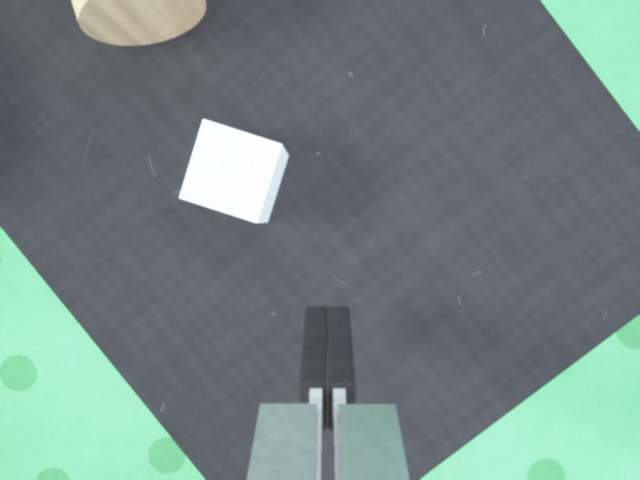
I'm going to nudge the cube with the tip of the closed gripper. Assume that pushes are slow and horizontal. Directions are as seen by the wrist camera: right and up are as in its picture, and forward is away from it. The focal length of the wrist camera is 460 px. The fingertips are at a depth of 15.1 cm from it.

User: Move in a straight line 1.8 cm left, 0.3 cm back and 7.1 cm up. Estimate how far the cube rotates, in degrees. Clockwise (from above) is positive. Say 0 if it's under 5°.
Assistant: -28

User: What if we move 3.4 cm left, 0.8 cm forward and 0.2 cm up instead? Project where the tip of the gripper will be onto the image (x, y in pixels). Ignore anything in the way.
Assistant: (230, 316)
